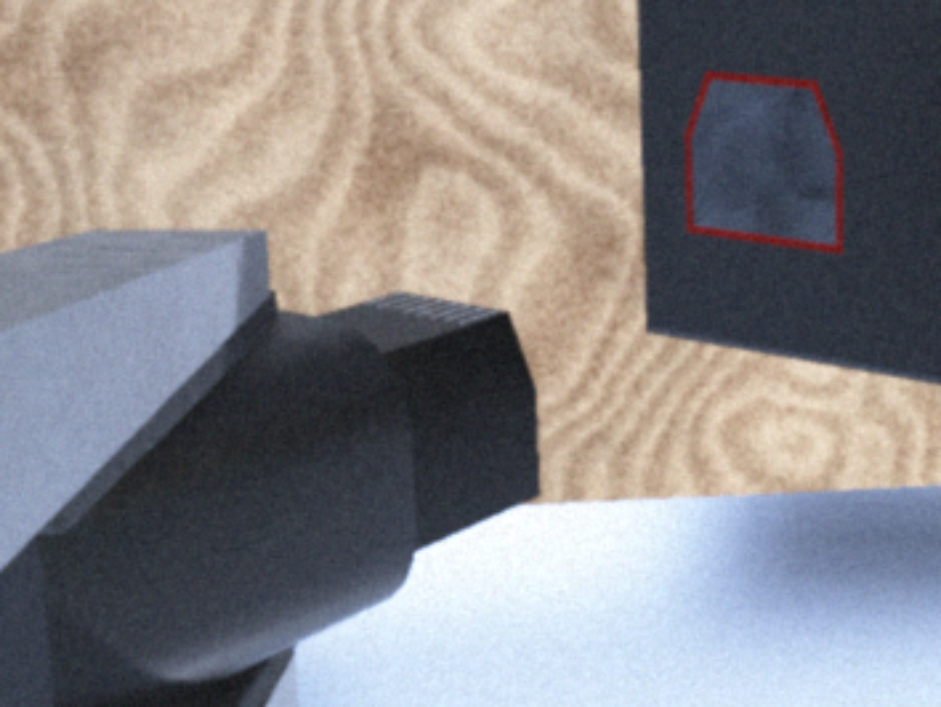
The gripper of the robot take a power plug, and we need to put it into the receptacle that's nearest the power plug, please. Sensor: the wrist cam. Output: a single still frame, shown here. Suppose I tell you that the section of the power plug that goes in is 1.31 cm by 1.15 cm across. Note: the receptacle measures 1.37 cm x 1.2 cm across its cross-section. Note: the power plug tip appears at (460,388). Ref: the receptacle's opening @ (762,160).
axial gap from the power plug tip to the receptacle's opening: 37.3 mm
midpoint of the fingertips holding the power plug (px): (208,467)
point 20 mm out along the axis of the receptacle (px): (599,205)
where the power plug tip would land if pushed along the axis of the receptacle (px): (790,267)
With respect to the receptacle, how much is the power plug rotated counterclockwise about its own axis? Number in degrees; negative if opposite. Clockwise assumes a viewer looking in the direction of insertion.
-0.3
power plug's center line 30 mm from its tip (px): (43,541)
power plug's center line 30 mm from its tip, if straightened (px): (43,541)
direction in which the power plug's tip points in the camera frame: [0.54, -0.19, 0.82]
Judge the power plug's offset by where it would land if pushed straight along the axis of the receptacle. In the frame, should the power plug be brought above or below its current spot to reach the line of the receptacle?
Above
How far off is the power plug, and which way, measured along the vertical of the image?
8.7 mm toward the bottom
